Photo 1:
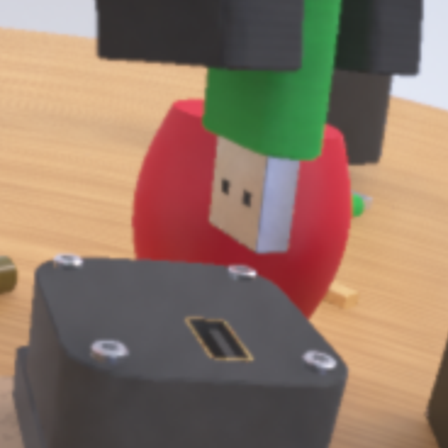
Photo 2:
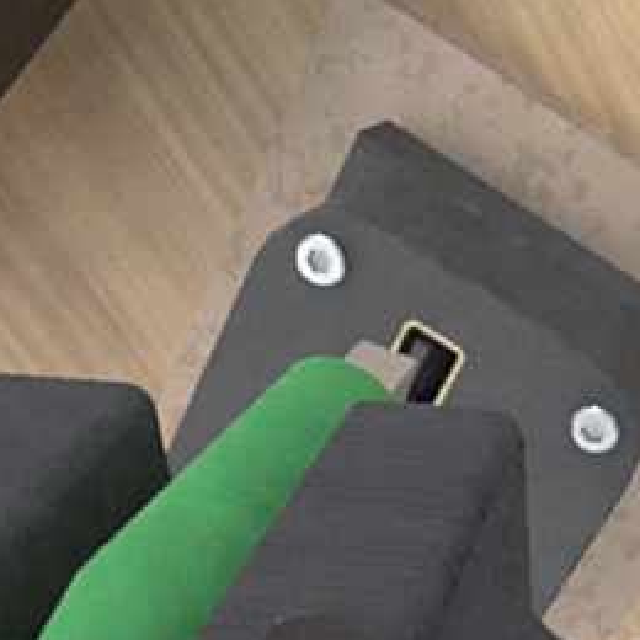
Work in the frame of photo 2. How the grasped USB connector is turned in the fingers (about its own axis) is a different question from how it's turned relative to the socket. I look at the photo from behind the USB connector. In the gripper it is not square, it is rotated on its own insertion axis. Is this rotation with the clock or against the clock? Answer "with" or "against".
with
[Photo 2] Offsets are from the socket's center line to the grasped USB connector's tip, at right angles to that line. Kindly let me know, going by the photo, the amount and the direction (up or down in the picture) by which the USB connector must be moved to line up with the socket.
Down, 4 mm
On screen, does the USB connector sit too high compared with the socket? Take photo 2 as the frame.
Yes
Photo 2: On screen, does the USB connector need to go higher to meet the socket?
No
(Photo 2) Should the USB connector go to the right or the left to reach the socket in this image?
The left
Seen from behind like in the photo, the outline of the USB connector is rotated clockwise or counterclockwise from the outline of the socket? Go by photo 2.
counterclockwise
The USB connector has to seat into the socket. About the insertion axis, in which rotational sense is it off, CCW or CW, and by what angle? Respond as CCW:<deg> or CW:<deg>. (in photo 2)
CCW:11
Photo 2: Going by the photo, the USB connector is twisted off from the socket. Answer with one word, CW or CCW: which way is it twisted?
CCW
